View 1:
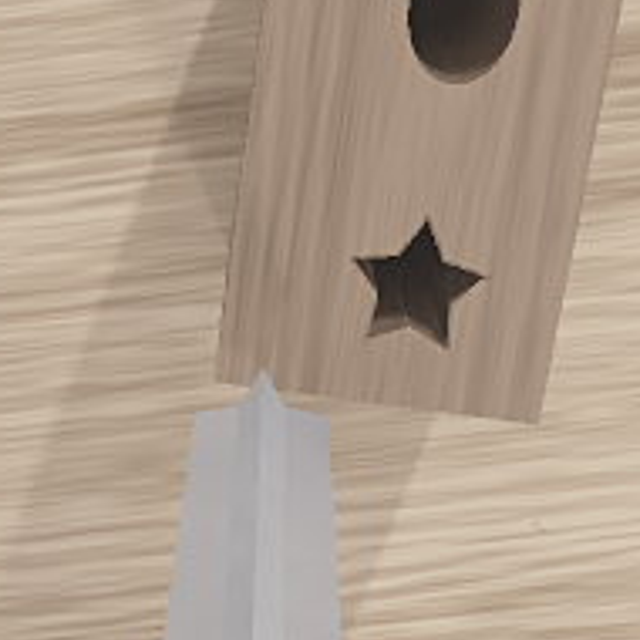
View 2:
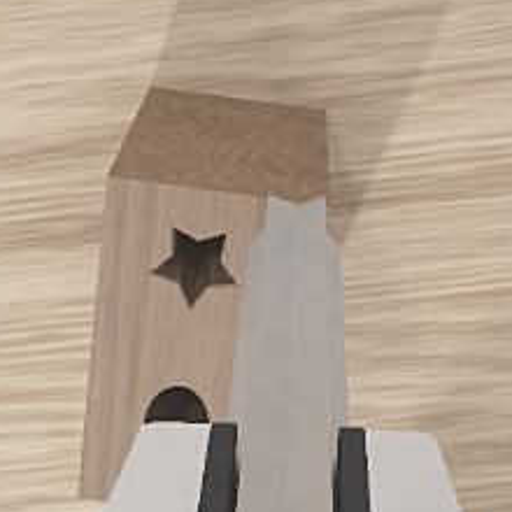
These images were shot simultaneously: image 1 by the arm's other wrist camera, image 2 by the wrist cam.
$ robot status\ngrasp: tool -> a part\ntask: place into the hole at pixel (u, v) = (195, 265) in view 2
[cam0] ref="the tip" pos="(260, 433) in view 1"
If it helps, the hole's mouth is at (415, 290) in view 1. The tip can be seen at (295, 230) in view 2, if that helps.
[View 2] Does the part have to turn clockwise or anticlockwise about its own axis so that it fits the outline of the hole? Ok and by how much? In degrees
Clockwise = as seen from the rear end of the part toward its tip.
6° clockwise
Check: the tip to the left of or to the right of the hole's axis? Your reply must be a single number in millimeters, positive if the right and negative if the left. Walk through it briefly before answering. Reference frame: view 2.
Tip at (295, 230), hole at (195, 265)
Gap along the axis ≈ 13.9 mm
Pushed straight in, it lands at (296, 199)
Its miss has a component of 90.9 px to the right
Scale that way ≈ 7.5 px/mm
Offset = 90.9 / 7.5 = 12.1 mm
Answer: 12.1
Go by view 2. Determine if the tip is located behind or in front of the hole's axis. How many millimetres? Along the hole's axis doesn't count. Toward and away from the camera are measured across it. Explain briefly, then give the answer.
View 2: tip at (295, 230), hole at (195, 265)
View 1: tip at (260, 433), hole at (415, 290)
Let g be the gap along the axis, d the offset away from view 2's camera, and s the offset to the right in view 2
s ≈ 12.1 mm
In view 2 it looks -7.0 mm out along the axis: 0.32 g + 0.94 d - 0.09 s = -7.0
In view 1 it looks 8.1 mm out along the axis: 0.22 g - 0.89 d - 0.39 s = 8.1
Solving: g = 13.8 mm, d = -11.0 mm
Answer: 11.0 mm in front
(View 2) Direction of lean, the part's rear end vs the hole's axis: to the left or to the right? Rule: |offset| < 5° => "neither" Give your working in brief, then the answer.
Tip at (295, 230)
50 mm back along its center line: (289, 384)
If it were straight, that would be at (289, 384)
The difference has a component of 0.0 px to the right
At about 10.65 px/mm, that's 0.0 / 10.65 = 0.0 mm
Its rear end leans asin(0.0 / 50) = 0° that way
Answer: neither
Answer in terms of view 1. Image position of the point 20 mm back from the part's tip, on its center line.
(257, 505)
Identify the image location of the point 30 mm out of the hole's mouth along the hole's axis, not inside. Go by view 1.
(436, 375)
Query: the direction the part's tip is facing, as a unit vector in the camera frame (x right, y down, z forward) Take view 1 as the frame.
[0.06, -0.41, 0.91]
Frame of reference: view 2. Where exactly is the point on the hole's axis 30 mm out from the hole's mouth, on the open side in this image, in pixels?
(177, 345)
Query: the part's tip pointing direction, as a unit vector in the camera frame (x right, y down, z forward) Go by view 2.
[0.06, -0.41, 0.91]
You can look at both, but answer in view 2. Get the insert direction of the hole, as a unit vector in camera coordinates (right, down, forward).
[0.06, -0.41, 0.91]
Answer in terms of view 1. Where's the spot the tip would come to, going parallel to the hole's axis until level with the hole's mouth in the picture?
(262, 391)
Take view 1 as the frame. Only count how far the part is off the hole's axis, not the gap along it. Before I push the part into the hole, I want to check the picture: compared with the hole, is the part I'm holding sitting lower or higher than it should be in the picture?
lower
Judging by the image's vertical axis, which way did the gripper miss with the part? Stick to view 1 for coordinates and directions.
Down
